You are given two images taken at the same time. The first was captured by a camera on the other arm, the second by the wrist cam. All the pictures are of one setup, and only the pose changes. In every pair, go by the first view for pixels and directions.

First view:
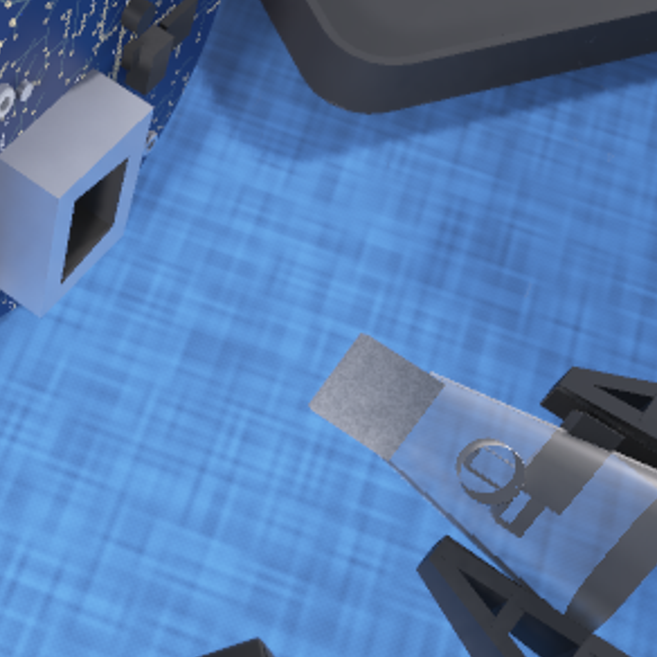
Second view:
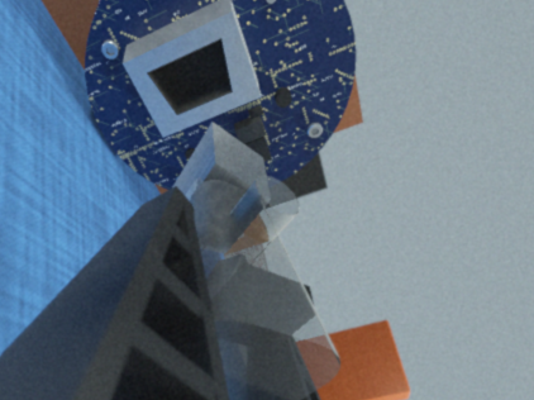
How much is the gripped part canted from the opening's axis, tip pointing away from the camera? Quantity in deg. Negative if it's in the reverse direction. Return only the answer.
-0.9

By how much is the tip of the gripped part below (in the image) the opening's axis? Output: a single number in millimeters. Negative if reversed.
-2.3

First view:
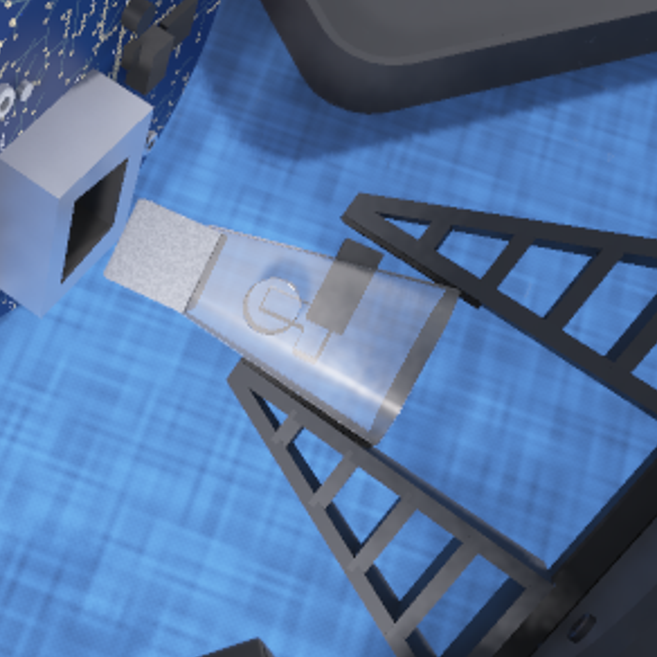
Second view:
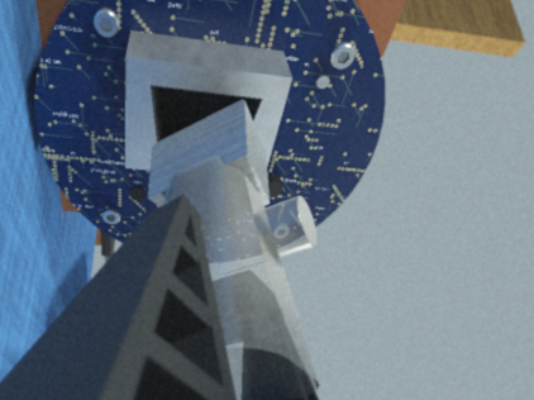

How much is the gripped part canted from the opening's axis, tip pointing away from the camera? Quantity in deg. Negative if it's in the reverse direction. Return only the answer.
-7.2

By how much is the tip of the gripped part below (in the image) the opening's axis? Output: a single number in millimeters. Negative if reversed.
-0.7

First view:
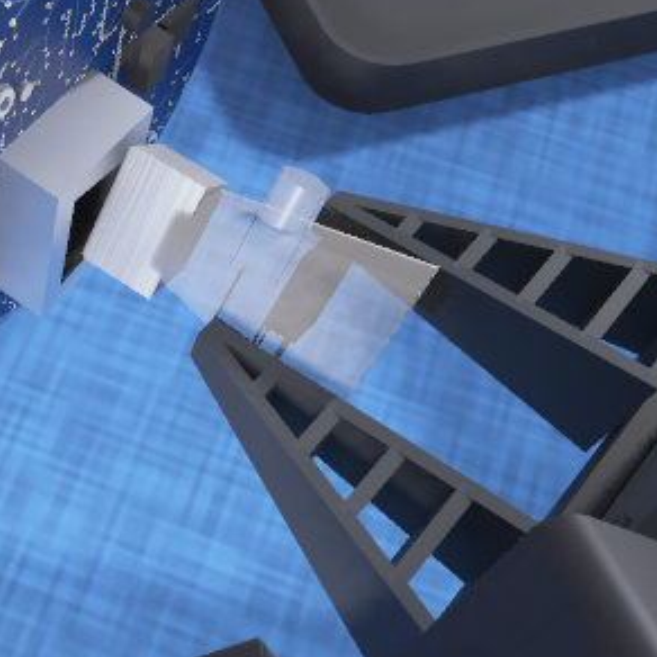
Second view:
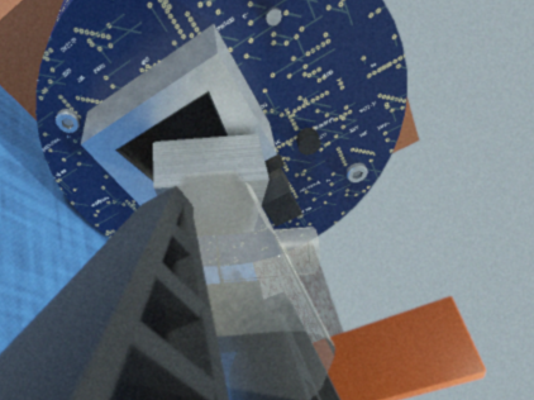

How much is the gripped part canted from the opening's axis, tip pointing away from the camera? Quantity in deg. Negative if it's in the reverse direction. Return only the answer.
-1.6

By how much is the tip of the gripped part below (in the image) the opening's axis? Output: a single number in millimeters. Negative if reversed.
-6.6

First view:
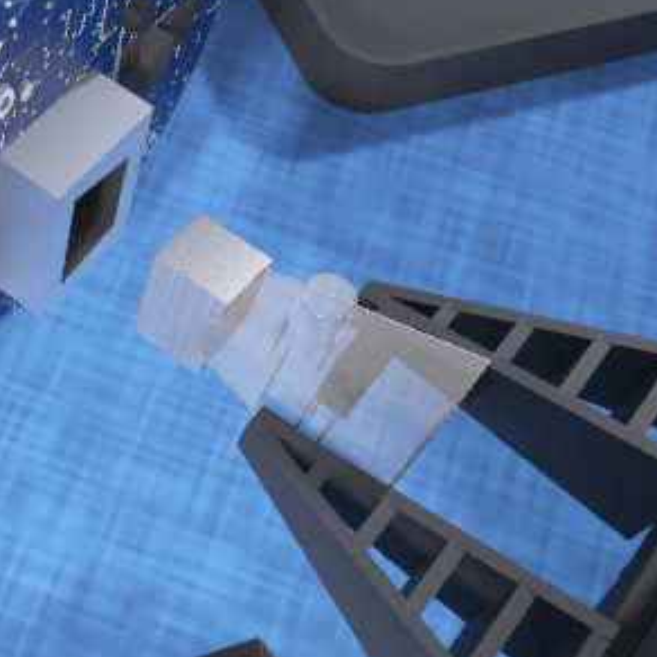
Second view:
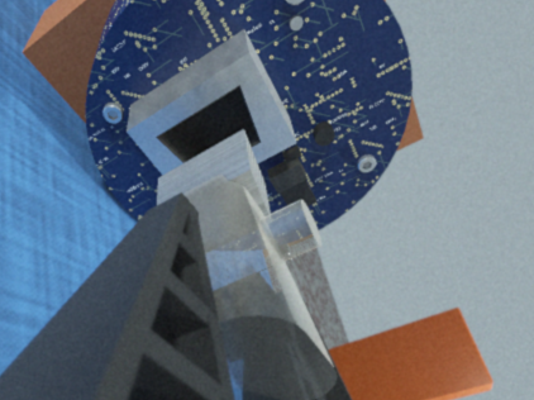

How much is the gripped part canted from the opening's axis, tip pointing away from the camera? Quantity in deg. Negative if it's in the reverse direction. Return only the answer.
0.0

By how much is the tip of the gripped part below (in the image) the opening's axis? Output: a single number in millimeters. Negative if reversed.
0.0

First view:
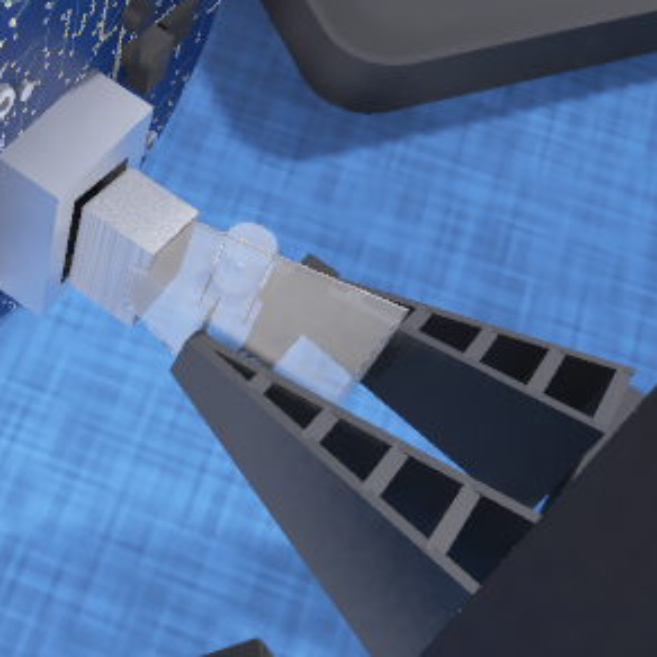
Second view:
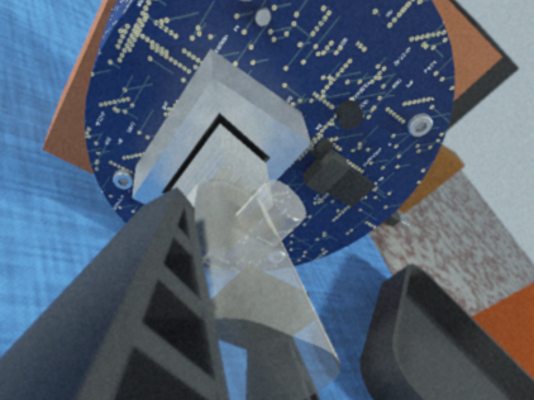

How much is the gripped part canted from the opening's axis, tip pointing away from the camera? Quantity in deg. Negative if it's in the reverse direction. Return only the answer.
-0.3

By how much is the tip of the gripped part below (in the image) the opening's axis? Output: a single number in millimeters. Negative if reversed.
0.1

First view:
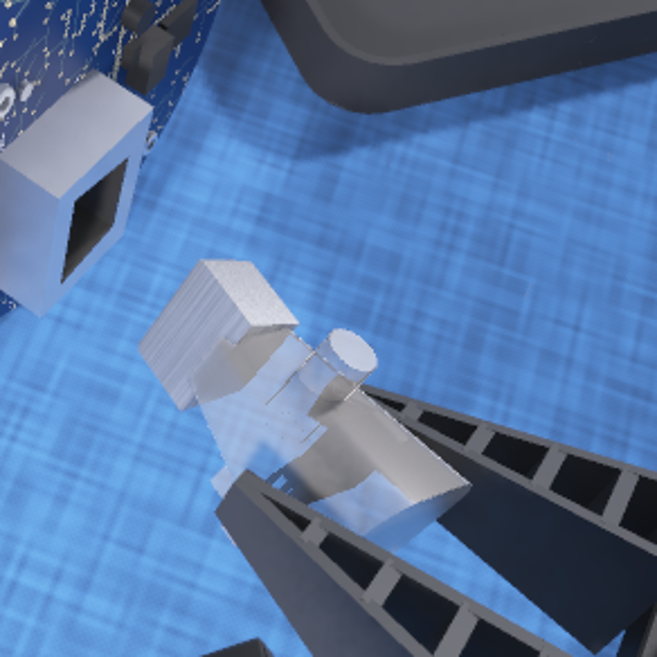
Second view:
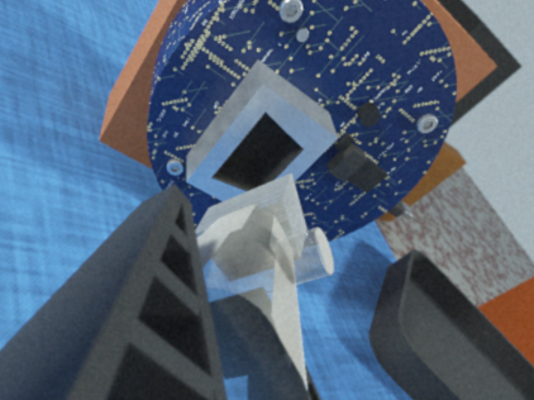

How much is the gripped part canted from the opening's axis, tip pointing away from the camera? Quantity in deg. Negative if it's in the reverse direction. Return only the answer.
13.5

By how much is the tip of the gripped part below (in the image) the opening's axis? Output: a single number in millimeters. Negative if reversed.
1.7
